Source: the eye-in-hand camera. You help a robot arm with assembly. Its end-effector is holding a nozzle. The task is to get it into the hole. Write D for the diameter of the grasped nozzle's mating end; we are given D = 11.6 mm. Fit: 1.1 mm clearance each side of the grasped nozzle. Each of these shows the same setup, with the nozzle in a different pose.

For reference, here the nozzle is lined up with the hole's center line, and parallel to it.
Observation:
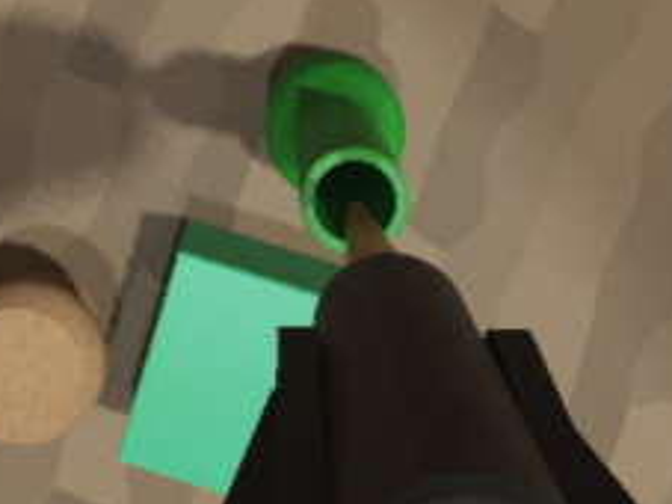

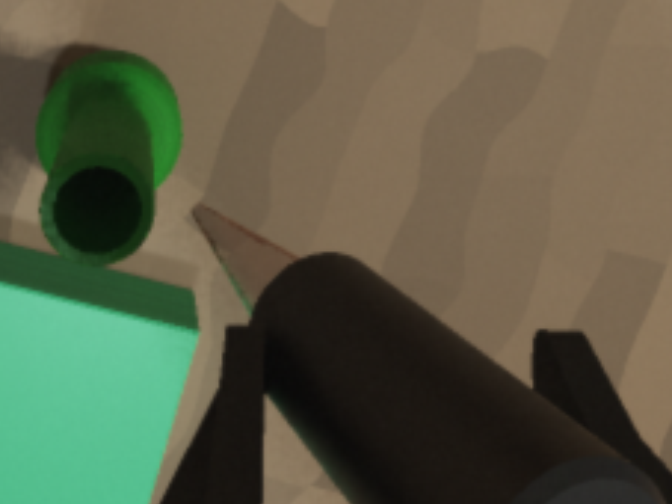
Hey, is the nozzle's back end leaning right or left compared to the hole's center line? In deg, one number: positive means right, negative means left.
+14
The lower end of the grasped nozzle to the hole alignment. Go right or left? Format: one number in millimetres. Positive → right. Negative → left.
-16
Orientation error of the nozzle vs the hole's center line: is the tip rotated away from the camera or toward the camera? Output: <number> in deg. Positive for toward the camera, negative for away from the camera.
+1
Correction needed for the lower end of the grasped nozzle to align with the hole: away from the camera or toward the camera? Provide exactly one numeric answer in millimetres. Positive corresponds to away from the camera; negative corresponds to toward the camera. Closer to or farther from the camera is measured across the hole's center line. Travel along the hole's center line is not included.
-1

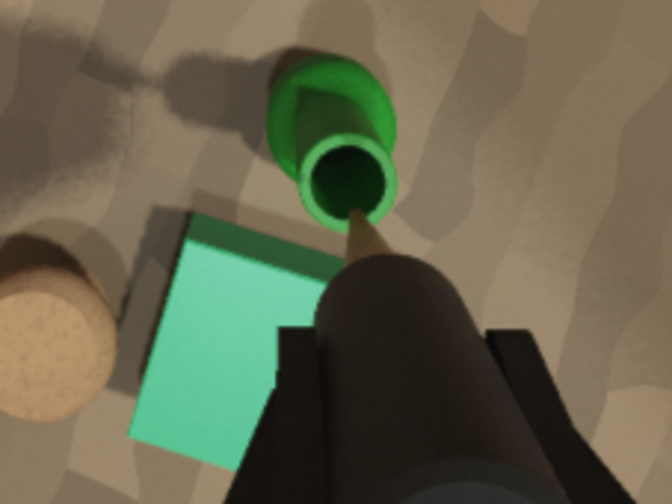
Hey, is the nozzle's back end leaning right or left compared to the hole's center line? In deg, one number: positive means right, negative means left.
0
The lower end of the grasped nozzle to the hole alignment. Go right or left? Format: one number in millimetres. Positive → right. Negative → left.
0
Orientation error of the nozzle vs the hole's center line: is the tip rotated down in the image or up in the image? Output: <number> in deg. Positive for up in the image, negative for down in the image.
0
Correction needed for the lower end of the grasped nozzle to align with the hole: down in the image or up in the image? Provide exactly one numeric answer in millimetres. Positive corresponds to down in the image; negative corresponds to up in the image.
-1
